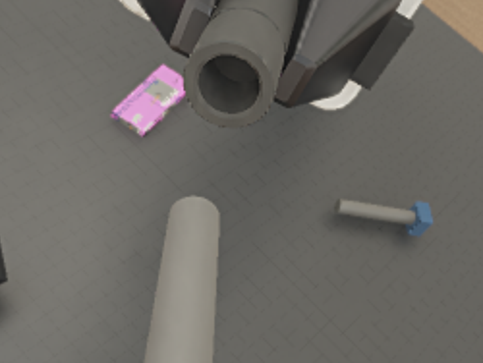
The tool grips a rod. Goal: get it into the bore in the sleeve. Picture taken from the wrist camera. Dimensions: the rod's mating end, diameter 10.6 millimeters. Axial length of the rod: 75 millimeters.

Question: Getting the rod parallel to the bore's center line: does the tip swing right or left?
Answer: right
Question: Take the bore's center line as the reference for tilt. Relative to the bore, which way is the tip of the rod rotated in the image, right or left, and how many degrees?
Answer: Left, 8 degrees
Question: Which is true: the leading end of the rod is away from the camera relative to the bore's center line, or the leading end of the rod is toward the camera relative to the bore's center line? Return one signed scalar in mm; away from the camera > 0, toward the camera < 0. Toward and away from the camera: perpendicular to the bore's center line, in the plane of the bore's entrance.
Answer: 16.4
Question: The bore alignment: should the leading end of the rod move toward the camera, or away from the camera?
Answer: toward
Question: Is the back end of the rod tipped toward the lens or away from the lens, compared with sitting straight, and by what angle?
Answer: Toward the lens, 8°
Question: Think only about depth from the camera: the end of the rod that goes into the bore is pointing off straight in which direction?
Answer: Away from the camera
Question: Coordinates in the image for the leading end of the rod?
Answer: [194, 217]
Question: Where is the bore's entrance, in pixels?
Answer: [227, 87]
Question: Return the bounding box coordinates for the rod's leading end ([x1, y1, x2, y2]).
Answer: [169, 196, 219, 237]
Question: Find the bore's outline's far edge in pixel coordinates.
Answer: [218, 113]
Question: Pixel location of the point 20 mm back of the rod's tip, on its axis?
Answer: [187, 280]
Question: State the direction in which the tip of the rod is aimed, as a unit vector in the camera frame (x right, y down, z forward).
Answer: [0.01, -0.64, 0.77]
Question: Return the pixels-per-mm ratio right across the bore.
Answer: 4.6
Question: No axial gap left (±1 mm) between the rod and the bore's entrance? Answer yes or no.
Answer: no
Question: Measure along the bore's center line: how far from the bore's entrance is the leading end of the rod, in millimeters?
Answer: 25.7 mm
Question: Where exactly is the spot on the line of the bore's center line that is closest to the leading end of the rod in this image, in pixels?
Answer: [202, 151]
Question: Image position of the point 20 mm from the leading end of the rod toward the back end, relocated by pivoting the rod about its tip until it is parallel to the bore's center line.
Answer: [169, 286]
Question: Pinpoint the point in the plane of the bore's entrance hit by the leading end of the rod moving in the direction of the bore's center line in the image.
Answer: [218, 150]
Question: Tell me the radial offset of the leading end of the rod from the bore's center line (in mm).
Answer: 16.7 mm
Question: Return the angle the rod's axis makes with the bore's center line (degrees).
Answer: 11°
